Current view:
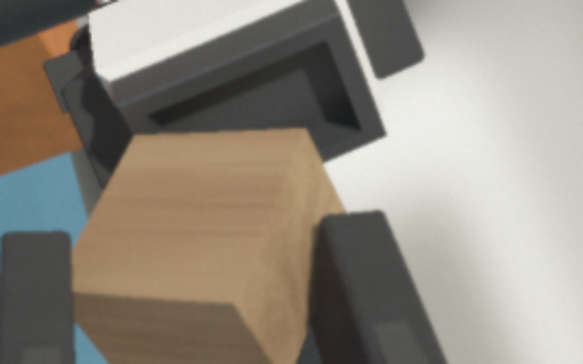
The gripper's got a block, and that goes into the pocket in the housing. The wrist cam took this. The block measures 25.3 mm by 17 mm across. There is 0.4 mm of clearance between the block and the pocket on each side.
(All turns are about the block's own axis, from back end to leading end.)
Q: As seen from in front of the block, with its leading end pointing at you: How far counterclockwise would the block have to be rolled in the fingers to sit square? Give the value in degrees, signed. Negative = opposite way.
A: +28.7
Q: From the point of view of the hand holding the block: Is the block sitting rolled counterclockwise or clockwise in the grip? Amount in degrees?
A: 28.7° counterclockwise
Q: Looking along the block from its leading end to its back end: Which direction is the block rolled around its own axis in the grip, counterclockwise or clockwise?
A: clockwise
